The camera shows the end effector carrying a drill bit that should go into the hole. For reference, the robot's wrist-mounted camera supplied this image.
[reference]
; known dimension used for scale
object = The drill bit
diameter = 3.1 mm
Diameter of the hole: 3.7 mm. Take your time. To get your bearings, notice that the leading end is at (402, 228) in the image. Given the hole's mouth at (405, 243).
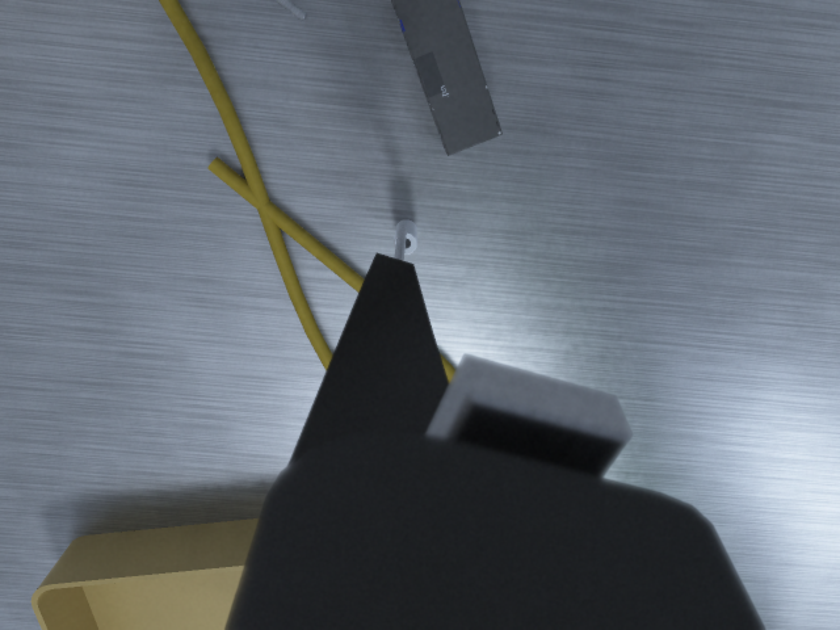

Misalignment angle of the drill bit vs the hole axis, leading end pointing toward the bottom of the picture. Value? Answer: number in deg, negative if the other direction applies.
-13
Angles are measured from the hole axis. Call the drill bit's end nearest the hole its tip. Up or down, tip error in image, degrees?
Up 13°
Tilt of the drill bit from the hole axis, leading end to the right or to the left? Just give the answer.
right
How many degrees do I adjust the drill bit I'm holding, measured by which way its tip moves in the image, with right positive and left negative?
-3°
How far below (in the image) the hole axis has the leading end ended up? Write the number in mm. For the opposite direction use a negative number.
-5.9
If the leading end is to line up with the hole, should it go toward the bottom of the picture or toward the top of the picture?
down
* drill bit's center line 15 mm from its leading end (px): (400, 248)
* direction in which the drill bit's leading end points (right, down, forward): [0.03, -0.55, 0.83]
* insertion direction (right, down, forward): [-0.01, -0.35, 0.94]
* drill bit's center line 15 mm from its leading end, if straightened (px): (402, 238)
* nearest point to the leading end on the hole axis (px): (405, 245)
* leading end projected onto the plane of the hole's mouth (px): (402, 226)
